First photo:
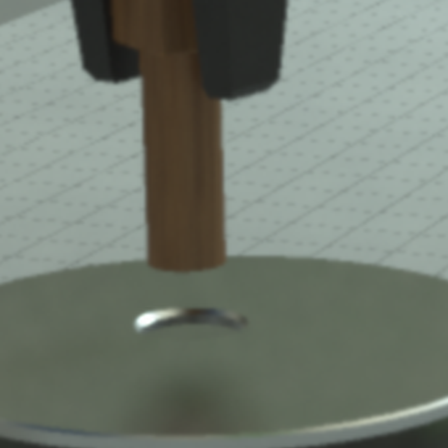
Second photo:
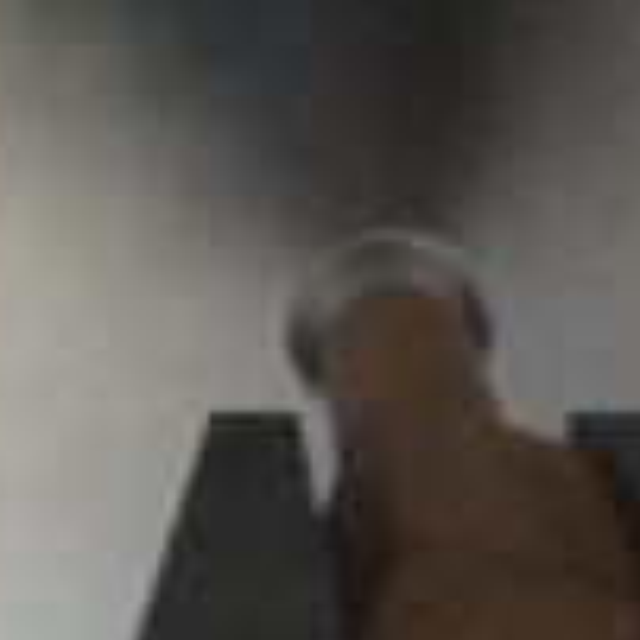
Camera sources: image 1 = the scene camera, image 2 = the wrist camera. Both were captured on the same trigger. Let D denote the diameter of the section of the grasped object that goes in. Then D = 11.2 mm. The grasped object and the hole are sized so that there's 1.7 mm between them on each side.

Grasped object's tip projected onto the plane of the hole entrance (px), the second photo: (387, 320)
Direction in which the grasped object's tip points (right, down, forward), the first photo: [0.01, 0.97, 0.23]
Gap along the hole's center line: 9.3 mm
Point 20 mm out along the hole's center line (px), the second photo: (411, 419)
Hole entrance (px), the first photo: (191, 323)

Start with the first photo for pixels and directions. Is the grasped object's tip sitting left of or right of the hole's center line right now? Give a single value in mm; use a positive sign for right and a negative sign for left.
-0.5
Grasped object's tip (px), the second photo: (396, 357)
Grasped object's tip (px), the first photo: (186, 261)
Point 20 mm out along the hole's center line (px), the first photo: (188, 186)
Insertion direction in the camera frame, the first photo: [0.00, 0.97, 0.23]
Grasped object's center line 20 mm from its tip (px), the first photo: (182, 123)

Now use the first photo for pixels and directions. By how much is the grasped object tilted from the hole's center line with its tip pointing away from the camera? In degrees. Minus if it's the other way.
0

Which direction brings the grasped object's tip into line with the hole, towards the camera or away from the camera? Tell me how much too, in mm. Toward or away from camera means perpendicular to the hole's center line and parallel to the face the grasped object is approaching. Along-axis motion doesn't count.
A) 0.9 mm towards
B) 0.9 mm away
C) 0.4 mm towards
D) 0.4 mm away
B
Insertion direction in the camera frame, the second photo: [0.01, -0.34, 0.94]
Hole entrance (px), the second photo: (390, 332)
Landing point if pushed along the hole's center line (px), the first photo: (188, 325)
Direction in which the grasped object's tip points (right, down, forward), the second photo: [0.00, -0.34, 0.94]

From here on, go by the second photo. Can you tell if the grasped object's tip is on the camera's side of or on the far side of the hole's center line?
Camera's side

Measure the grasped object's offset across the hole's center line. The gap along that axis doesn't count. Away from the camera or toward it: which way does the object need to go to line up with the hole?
away
